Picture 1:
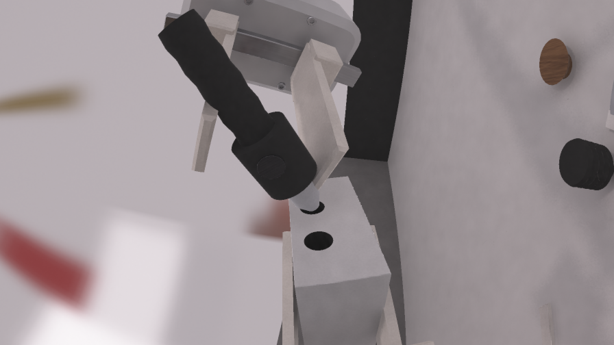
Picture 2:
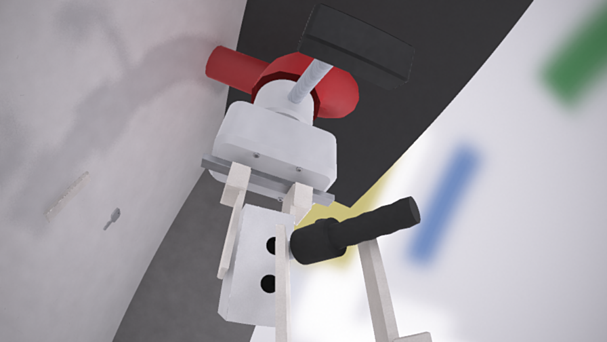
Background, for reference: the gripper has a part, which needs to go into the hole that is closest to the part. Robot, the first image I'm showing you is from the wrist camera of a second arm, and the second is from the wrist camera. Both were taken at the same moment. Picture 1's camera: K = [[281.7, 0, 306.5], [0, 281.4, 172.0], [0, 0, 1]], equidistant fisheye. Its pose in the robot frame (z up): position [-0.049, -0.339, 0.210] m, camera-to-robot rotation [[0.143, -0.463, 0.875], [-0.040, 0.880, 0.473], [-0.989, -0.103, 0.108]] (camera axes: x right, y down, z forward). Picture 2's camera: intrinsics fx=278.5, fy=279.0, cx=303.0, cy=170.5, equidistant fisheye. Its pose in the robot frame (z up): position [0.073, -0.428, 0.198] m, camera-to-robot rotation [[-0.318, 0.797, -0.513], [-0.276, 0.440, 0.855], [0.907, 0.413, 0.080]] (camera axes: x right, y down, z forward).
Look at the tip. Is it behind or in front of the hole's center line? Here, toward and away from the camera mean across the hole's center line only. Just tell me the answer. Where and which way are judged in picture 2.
In front

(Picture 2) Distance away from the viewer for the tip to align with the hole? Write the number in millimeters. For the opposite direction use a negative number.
2.8

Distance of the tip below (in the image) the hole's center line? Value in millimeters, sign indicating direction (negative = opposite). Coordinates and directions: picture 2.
5.1

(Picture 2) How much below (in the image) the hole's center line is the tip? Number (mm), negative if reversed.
5.1

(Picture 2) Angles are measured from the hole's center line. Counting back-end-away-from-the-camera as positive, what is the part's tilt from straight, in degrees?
26.7 degrees

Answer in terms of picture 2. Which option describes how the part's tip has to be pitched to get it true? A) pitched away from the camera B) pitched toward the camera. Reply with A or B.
A
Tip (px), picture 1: (313, 205)
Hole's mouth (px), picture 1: (318, 240)
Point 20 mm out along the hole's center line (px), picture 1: (315, 196)
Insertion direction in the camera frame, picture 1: [0.07, 0.89, 0.46]
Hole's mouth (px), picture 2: (275, 245)
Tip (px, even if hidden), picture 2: (281, 252)
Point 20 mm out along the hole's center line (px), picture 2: (285, 240)
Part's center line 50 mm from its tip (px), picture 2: (360, 228)
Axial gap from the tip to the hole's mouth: 12.3 mm
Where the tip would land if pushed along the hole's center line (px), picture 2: (274, 255)
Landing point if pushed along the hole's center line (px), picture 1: (315, 231)
